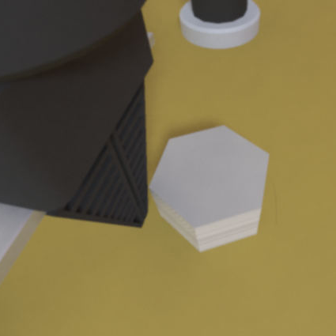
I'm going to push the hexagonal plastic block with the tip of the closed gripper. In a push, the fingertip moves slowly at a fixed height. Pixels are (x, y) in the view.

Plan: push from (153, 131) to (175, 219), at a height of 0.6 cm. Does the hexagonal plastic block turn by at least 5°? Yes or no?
Yes

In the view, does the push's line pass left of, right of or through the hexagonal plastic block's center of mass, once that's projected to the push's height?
Left of it

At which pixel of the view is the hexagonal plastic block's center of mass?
(212, 186)

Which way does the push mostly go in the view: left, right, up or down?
down
